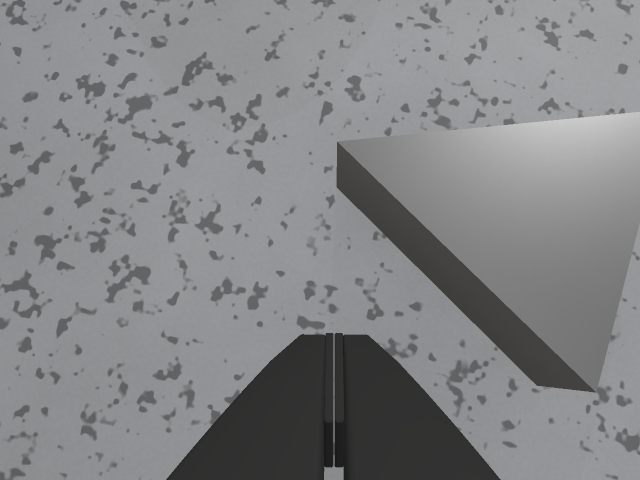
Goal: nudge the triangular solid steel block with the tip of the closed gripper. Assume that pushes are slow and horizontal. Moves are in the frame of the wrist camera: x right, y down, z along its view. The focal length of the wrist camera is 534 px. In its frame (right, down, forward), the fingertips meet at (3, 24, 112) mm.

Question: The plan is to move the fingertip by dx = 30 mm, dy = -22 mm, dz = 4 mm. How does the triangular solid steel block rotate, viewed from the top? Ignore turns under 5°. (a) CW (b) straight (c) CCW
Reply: b

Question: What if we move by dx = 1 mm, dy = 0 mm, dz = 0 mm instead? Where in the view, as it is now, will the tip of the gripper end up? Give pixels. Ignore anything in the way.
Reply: (338, 355)

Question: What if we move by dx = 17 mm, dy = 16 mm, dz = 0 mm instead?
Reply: (414, 430)

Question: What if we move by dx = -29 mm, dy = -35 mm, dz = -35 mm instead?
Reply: (143, 164)
